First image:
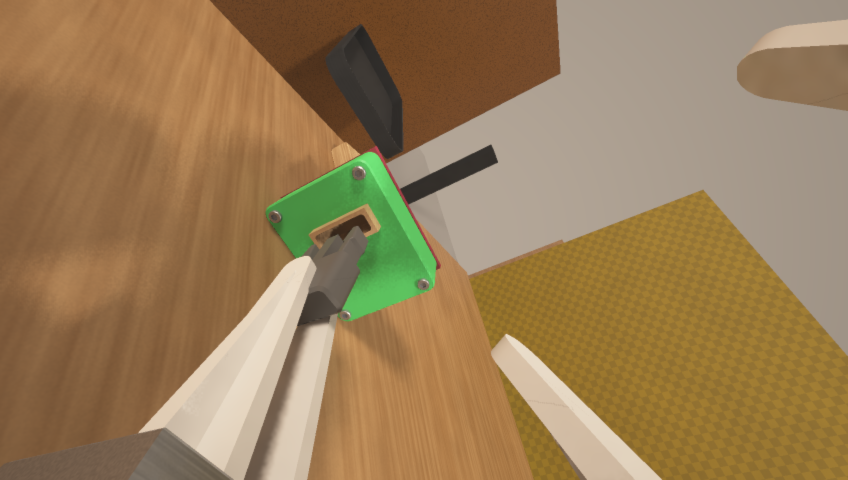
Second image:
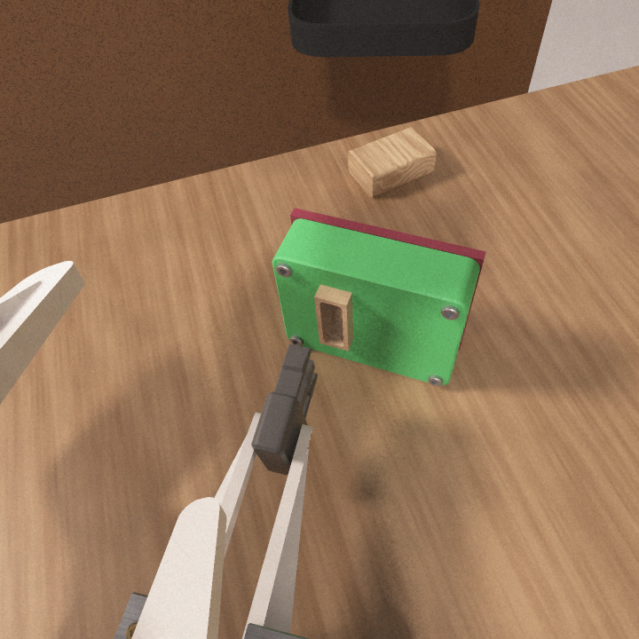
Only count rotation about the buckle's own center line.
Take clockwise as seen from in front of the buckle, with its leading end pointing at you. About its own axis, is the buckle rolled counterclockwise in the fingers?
No
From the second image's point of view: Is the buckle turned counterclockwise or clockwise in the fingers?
Counterclockwise
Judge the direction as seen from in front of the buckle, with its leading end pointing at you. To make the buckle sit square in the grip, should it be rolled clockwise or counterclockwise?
Counterclockwise
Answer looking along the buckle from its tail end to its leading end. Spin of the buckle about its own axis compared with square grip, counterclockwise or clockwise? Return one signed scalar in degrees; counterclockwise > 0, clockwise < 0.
10
